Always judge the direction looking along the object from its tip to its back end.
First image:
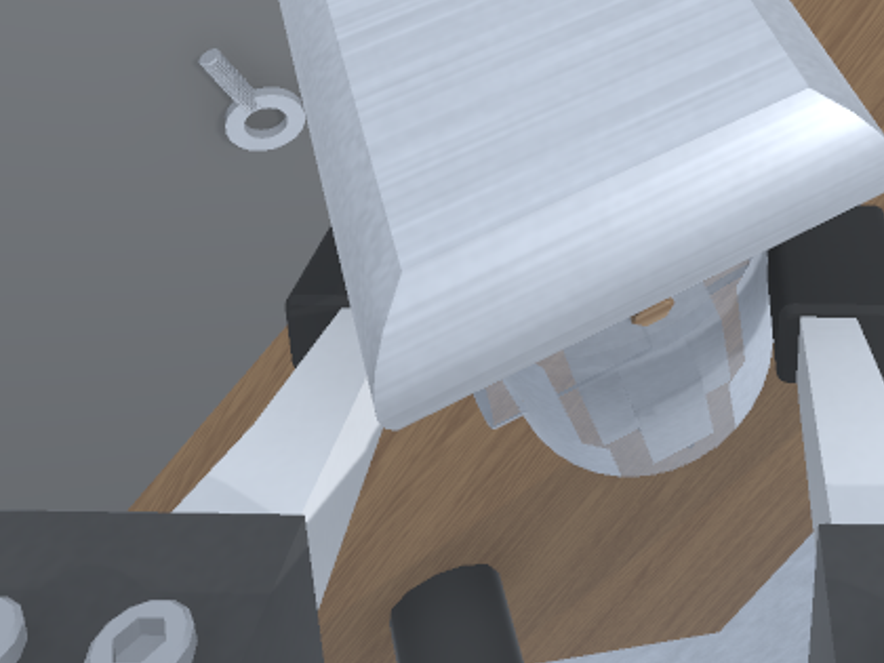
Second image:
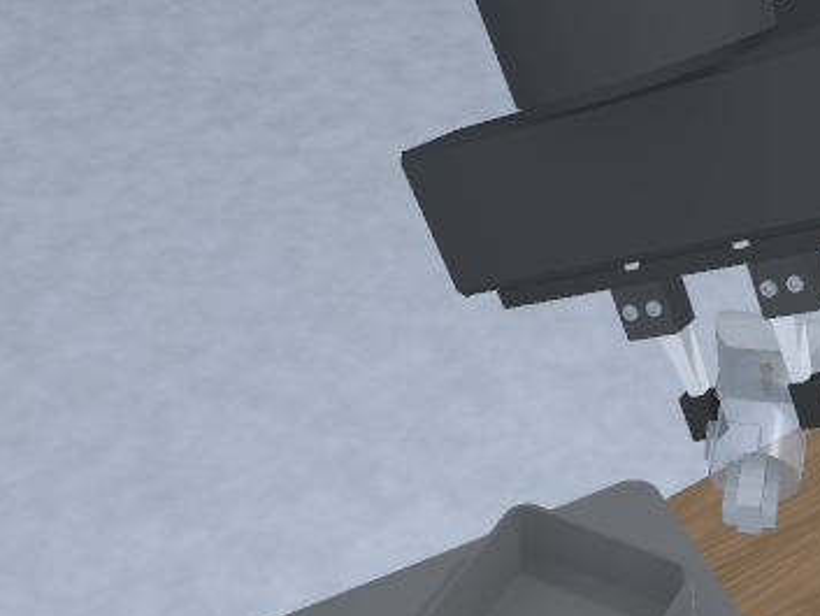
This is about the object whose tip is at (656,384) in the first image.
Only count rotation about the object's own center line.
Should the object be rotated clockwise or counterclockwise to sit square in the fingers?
Counterclockwise
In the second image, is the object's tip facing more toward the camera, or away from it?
Toward
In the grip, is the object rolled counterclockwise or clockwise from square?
Clockwise
